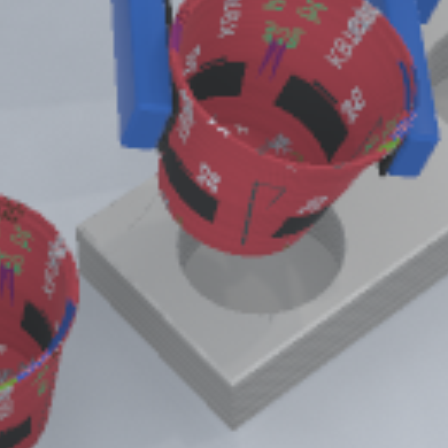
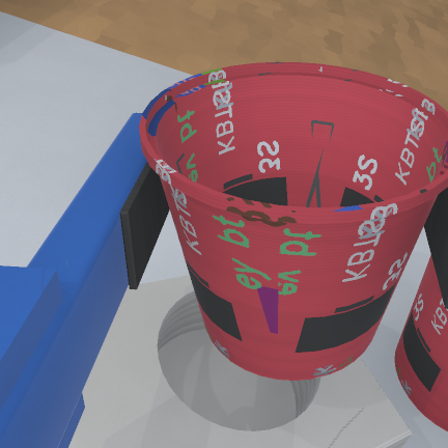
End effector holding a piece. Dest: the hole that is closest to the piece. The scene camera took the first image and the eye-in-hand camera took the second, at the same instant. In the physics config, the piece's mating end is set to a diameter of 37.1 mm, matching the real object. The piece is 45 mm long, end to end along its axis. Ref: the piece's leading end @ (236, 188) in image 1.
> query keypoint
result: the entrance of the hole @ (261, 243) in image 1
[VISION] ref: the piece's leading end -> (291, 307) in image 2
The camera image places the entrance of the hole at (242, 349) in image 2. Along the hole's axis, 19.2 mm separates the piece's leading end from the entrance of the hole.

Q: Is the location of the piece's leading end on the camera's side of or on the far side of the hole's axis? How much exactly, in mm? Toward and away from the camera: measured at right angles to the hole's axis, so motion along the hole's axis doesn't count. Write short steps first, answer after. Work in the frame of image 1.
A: Image 1: leading end at (236, 188), hole at (261, 243)
Image 2: leading end at (291, 307), hole at (242, 349)
Let g be the gap along the axis, d the offset away from image 1's camera, and s the offset to the right in image 1
s ≈ -5.5 mm
In image 1 it looks 12.5 mm out along the axis: 0.59 g + 0.81 d + 0.01 s = 12.5
In image 2 it looks 11.8 mm out along the axis: 0.64 g - 0.76 d - 0.11 s = 11.8
Solving: g = 19.2 mm, d = 1.5 mm
Final answer: far side, 1.5 mm
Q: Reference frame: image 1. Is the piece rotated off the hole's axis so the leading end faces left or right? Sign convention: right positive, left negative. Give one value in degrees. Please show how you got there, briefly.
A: Leading end at (236, 188)
30 mm back along its center line: (275, 107)
If it were straight, that would be at (235, 103)
The difference has a component of 40.1 px right
At about 4.62 px/mm, that's 40.1 / 4.62 = 8.7 mm
Its rear end leans asin(8.7 / 30) = 17° that way, so its leading end points left
Final answer: -17
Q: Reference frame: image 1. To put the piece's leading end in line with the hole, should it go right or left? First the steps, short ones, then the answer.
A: Leading end at (236, 188), hole at (261, 243)
Gap along the axis ≈ 19.2 mm
Pushed straight in, it lands at (237, 238)
Its miss has a component of 23.5 px left
Scale that way ≈ 4.32 px/mm
Offset = 23.5 / 4.32 = 5.4 mm
Final answer: right
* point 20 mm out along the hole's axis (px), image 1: (261, 191)
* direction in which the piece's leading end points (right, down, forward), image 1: [-0.31, 0.65, 0.69]
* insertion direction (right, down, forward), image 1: [-0.02, 0.68, 0.73]
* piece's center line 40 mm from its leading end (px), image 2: (302, 144)
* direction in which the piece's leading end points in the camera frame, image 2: [-0.07, 0.87, 0.49]
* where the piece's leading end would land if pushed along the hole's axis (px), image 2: (263, 361)
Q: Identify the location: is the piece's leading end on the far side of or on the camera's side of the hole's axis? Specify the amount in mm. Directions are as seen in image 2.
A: camera's side, 0.5 mm
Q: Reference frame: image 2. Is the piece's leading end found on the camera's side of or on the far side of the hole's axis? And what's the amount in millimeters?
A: camera's side, 0.5 mm
